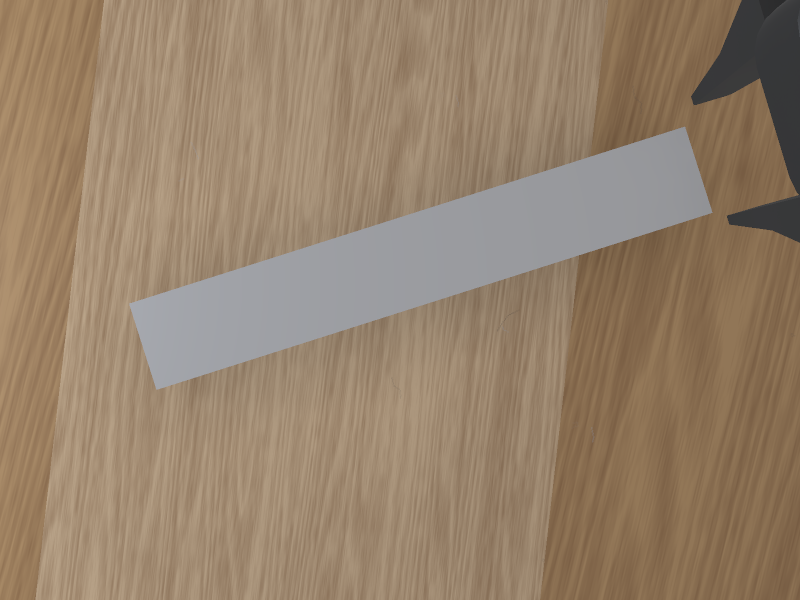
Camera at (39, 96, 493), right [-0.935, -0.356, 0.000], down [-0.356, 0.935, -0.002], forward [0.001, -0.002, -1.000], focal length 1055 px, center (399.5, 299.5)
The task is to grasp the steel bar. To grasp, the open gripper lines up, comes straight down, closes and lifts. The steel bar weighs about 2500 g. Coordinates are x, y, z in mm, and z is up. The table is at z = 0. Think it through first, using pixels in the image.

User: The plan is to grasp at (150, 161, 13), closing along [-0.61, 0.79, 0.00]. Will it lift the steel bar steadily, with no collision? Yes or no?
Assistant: Open fingertips: (103, 295) and (134, 400)
Their height above the table: 13 mm
Way in: clear.
Between the pads: nothing. They close 6 mm to the side of it.
Answer: No
